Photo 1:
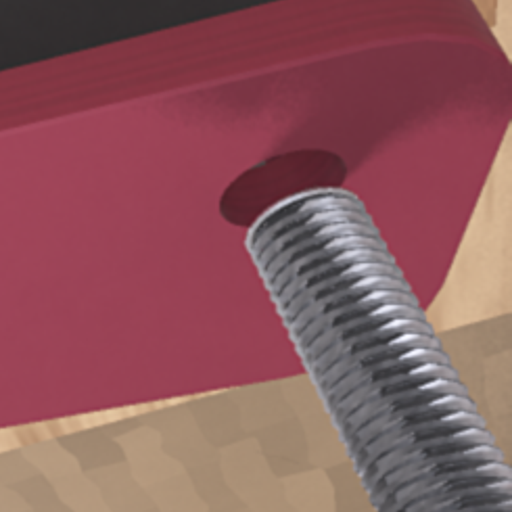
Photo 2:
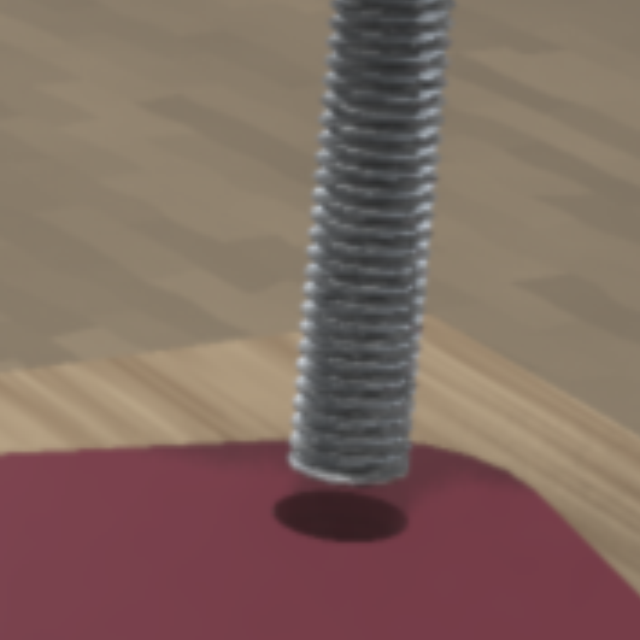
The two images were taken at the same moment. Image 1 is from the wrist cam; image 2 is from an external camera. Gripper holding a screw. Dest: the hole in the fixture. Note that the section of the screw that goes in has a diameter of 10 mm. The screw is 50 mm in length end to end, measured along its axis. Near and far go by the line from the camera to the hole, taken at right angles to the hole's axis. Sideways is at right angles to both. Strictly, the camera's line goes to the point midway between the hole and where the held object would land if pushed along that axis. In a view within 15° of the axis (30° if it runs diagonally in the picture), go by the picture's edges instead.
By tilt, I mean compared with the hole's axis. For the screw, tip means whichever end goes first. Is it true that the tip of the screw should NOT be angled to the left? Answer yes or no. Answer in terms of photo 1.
yes
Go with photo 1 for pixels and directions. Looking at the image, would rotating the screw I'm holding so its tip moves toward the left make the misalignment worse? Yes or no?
Yes
